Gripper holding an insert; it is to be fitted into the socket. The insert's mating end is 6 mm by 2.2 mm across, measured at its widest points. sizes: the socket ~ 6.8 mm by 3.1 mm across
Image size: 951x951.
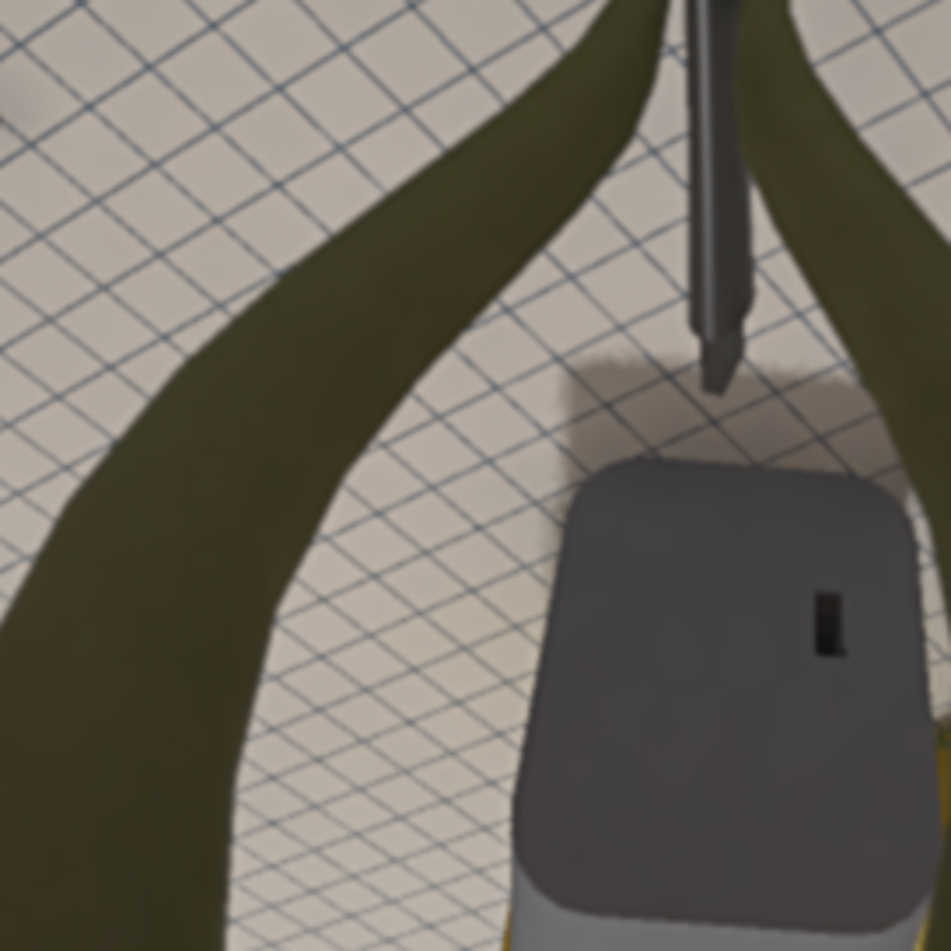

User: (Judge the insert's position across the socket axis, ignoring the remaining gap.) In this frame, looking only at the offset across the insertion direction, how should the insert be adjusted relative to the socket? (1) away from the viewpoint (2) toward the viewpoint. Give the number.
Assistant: 2
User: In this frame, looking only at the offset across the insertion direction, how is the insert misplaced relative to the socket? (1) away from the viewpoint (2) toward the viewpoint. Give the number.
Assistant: 1
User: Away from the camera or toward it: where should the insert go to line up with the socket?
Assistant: Toward it
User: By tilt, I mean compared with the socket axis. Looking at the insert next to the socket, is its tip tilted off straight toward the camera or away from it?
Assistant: Its tip is tilted off toward the camera.
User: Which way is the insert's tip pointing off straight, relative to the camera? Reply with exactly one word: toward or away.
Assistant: toward
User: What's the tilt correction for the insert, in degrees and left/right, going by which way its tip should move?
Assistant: 6° left
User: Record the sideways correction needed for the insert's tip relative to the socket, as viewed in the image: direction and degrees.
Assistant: Left, 6°
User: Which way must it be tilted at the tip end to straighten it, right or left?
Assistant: left
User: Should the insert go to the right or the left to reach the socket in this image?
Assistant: The right
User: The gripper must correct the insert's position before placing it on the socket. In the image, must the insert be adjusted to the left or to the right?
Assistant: To the right
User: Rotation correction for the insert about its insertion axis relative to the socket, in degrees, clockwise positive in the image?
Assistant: -18
